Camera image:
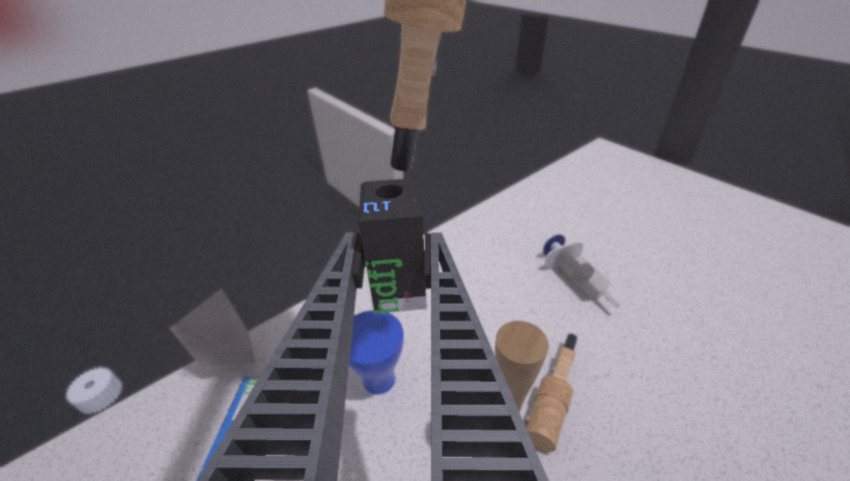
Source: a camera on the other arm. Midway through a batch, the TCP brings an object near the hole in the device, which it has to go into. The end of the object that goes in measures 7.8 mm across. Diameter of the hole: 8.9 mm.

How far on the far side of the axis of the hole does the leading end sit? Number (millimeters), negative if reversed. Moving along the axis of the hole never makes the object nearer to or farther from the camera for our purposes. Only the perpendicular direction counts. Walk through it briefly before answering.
Leading end at (401, 166), hole at (388, 190)
Gap along the axis ≈ 1.8 mm
Pushed straight in, it lands at (401, 170)
Its miss has a component of 18.7 px away from the camera
Scale that way ≈ 1.5 px/mm
Offset = 18.7 / 1.5 = 12.5 mm
So: 12.5
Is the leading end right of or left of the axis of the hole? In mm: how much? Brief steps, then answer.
Leading end at (401, 166), hole at (388, 190)
Gap along the axis ≈ 1.8 mm
Pushed straight in, it lands at (401, 170)
Its miss has a component of 14.4 px right
Scale that way ≈ 2.96 px/mm
Offset = 14.4 / 2.96 = 4.9 mm
So: right, 4.9 mm
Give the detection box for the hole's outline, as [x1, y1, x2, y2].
[375, 183, 402, 197]
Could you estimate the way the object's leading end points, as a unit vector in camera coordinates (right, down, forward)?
[-0.17, 0.76, 0.62]
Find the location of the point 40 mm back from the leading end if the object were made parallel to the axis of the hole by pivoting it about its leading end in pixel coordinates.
(391, 40)
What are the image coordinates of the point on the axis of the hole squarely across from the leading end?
(388, 185)
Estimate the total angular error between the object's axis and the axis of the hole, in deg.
12°
